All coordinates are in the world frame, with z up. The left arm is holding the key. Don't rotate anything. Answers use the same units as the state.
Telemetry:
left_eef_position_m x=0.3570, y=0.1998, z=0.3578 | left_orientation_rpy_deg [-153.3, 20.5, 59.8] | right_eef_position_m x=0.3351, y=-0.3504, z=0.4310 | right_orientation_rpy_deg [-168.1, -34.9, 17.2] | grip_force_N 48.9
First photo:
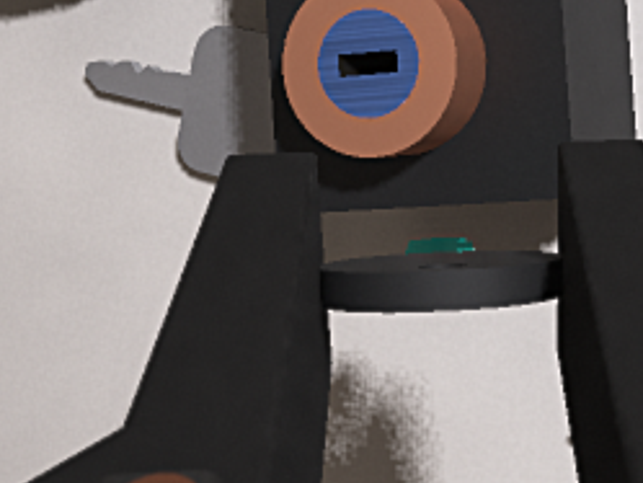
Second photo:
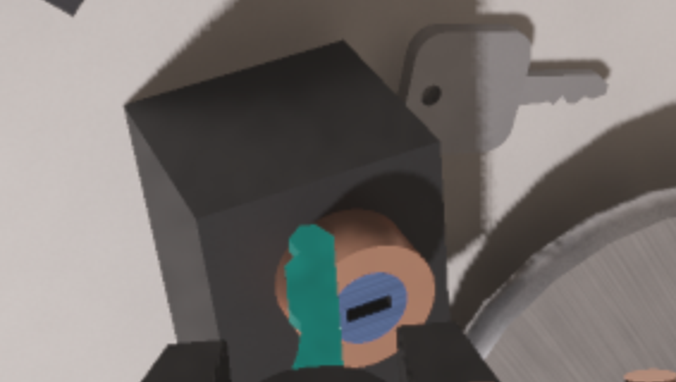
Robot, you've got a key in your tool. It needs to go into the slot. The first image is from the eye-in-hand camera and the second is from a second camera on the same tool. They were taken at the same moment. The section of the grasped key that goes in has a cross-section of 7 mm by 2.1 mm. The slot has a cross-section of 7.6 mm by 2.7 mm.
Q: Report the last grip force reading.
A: 48.9 N

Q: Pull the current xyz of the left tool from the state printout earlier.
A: x=0.3570, y=0.1998, z=0.3578
